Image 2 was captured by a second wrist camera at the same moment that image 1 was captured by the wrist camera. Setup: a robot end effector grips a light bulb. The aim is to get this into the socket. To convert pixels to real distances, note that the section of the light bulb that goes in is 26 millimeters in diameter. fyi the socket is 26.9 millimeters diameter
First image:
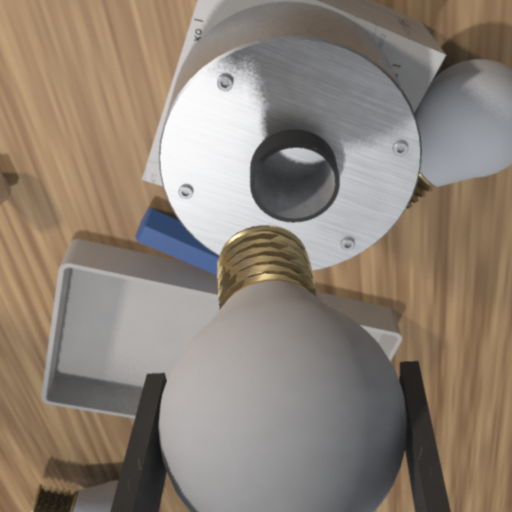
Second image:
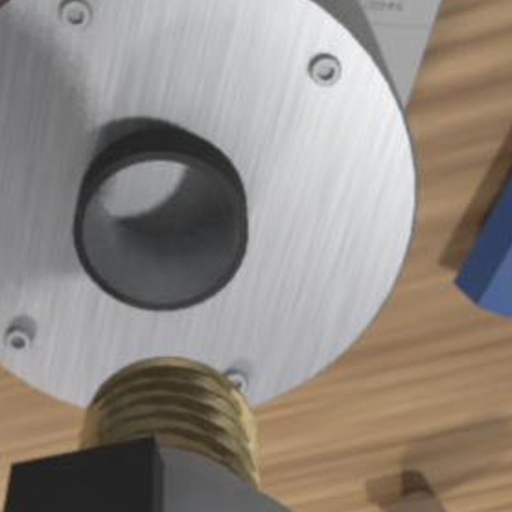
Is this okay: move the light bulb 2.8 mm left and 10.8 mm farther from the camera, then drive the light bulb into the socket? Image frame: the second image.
Not yet. That move goes the wrong way. Swing the light bulb's tail end 4 degrees farther from the camera, pivoting on its leading end. Shift the light bulb 2.8 mm left and 10.8 mm closer to the camera. Then push it straight in.
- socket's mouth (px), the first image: [295, 184]
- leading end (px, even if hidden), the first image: [263, 261]
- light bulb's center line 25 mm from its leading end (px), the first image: [270, 319]
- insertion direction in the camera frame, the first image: [-0.05, -0.58, 0.81]
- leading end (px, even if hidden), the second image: [169, 429]
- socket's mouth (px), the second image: [160, 234]
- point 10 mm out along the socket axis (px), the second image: [159, 260]
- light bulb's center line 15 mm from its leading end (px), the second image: [165, 485]
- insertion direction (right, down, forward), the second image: [0.02, -0.54, 0.84]
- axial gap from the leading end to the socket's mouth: 42.8 mm
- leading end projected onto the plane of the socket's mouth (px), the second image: [174, 290]
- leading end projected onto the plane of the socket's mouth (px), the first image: [261, 186]
